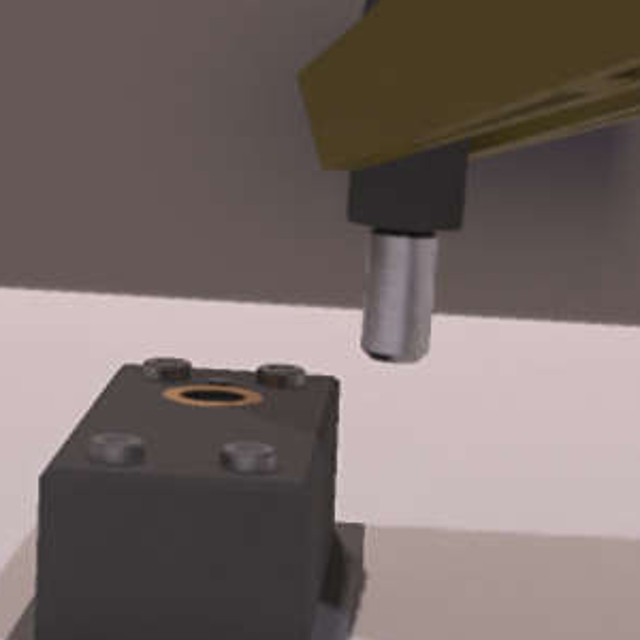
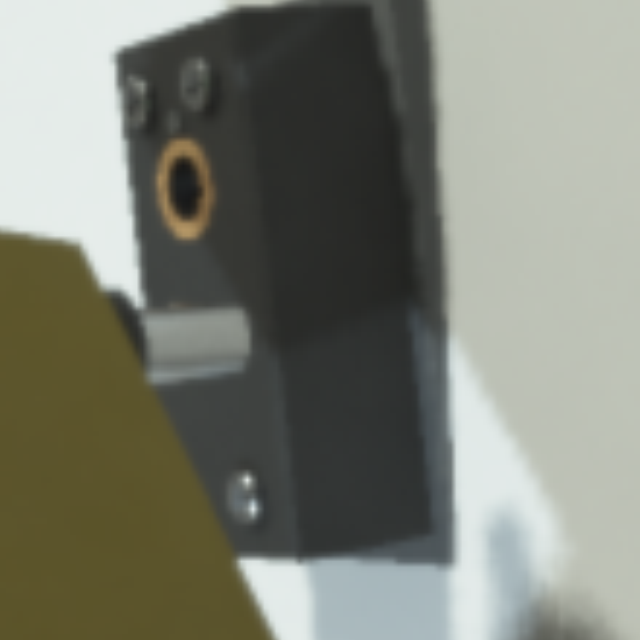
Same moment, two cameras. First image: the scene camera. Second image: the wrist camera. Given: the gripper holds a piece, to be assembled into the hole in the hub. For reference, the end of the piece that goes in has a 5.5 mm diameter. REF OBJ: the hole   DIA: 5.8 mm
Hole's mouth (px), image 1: (212, 396)
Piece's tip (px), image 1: (393, 359)
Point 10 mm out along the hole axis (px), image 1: (217, 281)
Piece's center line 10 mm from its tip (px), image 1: (403, 236)
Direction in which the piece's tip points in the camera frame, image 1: [-0.06, 0.99, 0.09]
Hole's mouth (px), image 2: (184, 188)
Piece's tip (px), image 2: (238, 336)
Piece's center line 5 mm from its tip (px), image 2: (183, 342)
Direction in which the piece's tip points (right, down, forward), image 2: [0.88, -0.01, 0.47]
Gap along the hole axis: 6.4 mm
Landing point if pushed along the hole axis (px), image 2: (306, 327)
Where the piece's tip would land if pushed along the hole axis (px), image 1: (390, 437)

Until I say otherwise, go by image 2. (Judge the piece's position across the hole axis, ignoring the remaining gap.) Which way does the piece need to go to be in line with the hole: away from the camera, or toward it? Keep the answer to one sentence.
It needs to go away from the camera.

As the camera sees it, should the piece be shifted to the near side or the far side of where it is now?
the far side

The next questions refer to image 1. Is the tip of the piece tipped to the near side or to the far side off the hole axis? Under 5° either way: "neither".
neither
